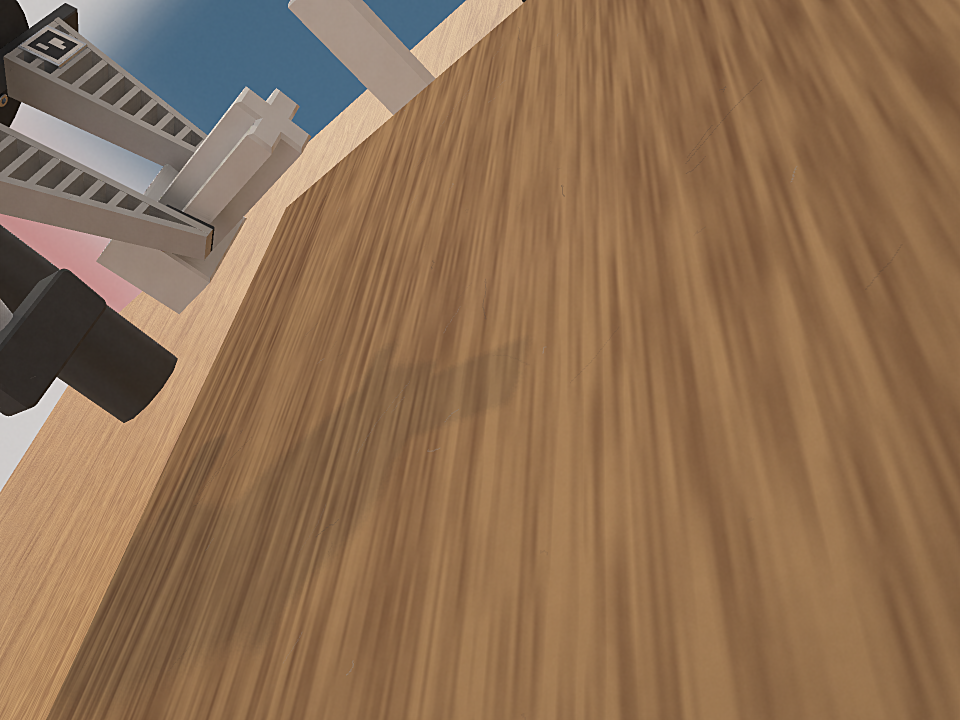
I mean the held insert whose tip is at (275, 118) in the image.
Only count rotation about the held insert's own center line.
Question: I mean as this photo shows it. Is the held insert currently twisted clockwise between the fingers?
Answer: no

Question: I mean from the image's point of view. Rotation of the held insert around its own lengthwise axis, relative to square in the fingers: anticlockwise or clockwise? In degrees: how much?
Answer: 7° anticlockwise

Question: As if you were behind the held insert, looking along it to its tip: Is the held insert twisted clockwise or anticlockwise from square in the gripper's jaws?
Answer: clockwise

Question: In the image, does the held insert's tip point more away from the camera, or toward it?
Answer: toward
